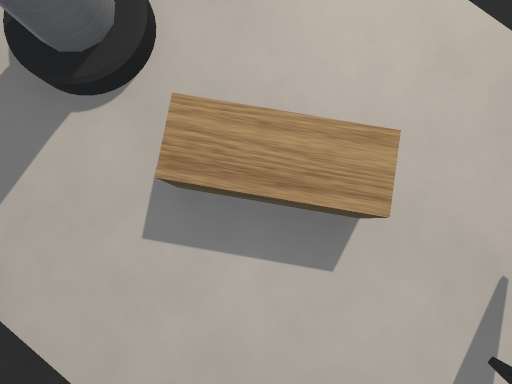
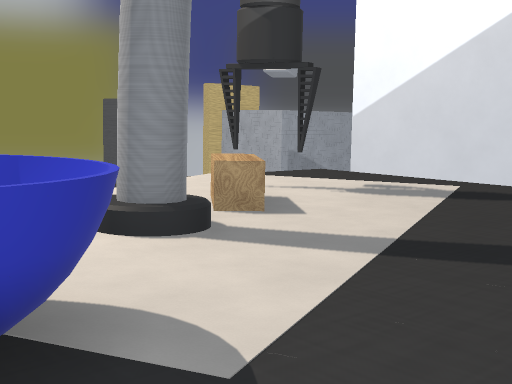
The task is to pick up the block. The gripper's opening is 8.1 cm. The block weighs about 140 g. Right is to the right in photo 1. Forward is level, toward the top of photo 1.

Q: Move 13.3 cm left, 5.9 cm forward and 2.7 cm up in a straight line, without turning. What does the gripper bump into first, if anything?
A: Nothing
